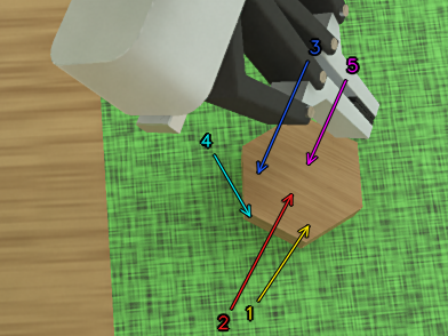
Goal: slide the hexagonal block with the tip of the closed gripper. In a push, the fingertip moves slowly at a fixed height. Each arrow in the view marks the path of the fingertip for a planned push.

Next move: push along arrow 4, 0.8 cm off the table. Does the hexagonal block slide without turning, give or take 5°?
No
